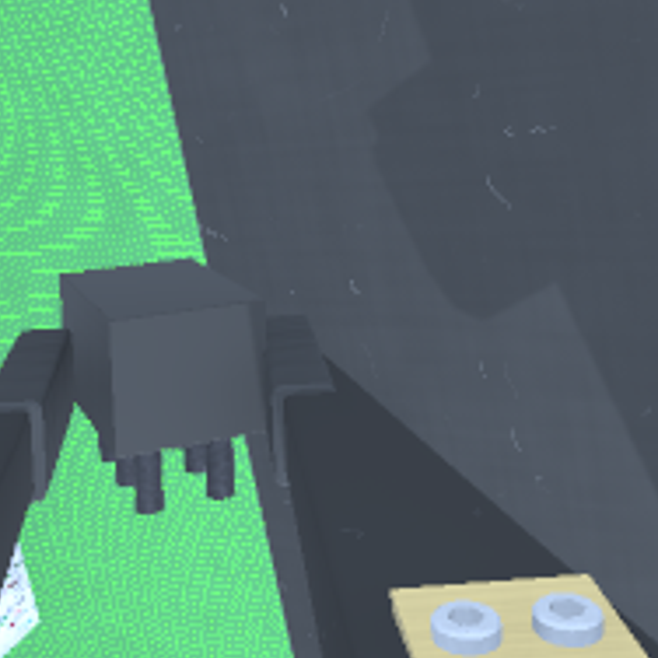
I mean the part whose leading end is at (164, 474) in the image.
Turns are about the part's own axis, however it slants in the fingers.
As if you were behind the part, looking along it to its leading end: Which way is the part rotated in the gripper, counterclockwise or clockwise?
counterclockwise
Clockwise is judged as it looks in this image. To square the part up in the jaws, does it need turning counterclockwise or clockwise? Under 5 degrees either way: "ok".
clockwise
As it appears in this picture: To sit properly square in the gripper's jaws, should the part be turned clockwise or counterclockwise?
clockwise
